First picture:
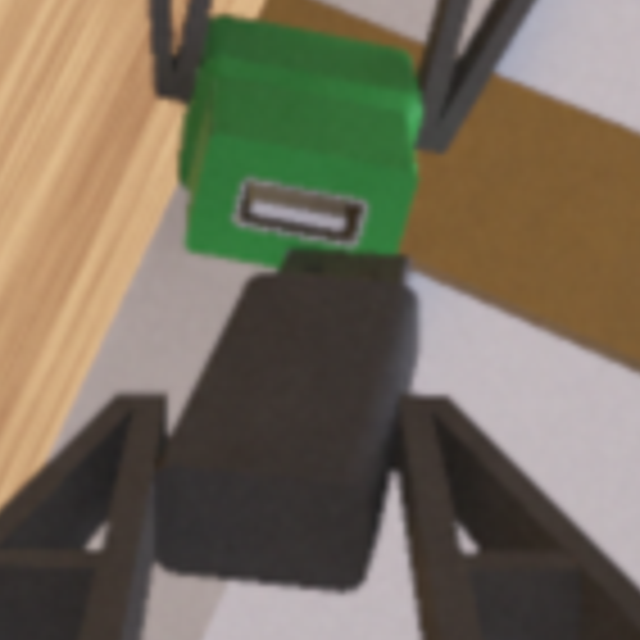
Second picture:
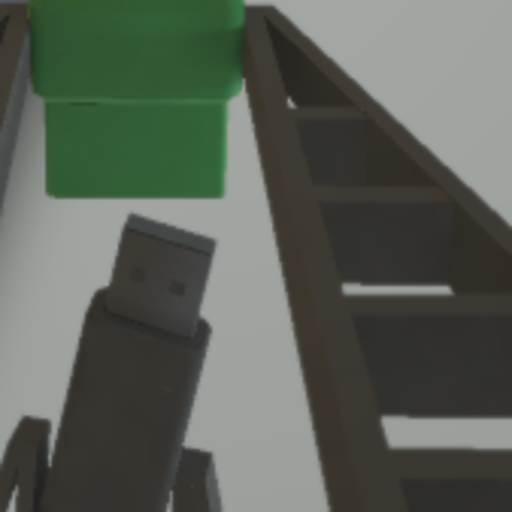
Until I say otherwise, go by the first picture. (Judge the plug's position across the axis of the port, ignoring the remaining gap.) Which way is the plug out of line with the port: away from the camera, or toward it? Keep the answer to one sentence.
It is out of line away from the camera.

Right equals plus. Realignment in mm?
-4.4 mm

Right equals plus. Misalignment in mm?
4.4 mm

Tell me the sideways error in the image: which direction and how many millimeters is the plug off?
Right, 4.4 mm

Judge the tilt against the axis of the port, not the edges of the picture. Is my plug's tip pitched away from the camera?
Yes.

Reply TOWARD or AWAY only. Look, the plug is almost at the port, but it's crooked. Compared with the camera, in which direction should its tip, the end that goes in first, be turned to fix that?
TOWARD

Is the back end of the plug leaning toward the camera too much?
Yes

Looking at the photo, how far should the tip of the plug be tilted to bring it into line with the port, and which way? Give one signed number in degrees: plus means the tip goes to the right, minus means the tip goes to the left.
-9°

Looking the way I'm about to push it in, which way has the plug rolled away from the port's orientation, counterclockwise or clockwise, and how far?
Counterclockwise, 13°.

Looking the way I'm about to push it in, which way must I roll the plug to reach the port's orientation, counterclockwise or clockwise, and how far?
Clockwise, 13°.
